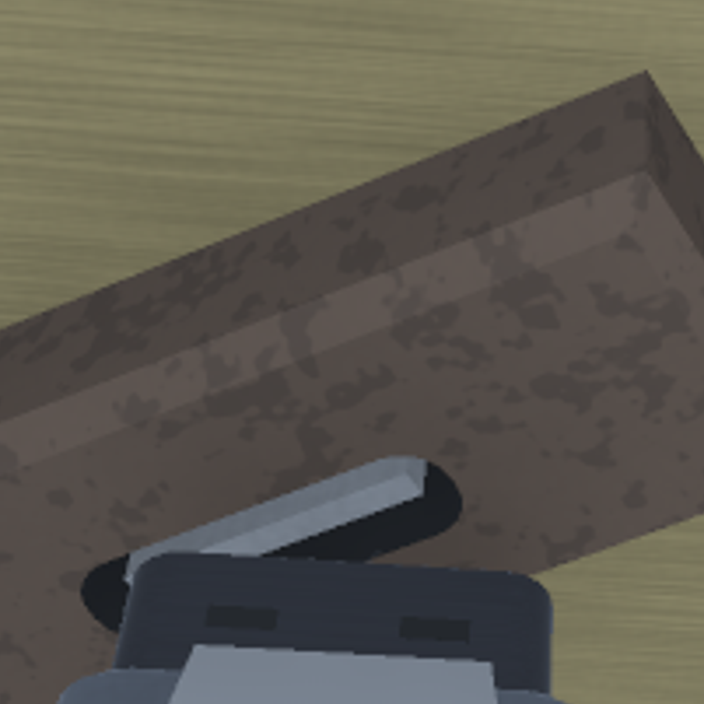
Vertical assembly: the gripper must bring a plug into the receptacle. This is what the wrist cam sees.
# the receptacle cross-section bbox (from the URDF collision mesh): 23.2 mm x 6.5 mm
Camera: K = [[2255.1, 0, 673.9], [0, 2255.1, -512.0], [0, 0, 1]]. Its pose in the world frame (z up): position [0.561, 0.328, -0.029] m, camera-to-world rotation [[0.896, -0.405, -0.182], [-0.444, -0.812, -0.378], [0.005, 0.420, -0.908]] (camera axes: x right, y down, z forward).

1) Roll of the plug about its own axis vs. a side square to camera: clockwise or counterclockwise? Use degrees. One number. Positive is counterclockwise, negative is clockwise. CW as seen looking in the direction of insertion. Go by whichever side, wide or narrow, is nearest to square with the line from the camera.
2
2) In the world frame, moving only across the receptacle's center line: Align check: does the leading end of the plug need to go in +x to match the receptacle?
no
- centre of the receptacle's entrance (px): (269, 549)
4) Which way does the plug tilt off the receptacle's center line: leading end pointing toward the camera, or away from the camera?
away
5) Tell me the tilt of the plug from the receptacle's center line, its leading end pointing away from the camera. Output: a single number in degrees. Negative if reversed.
2
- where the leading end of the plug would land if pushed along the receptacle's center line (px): (350, 548)
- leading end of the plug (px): (343, 598)
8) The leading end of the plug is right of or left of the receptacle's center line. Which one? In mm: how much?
right, 4.4 mm
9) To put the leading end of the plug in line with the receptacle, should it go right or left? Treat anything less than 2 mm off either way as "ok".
left
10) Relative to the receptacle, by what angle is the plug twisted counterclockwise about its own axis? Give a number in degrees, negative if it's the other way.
-33
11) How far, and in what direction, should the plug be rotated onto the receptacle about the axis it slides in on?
33 degrees counterclockwise
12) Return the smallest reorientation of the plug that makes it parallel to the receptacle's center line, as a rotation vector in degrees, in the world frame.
[1, -2, 0]
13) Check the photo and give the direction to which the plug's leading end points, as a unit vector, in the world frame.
[-0.04, -0.02, -1.00]
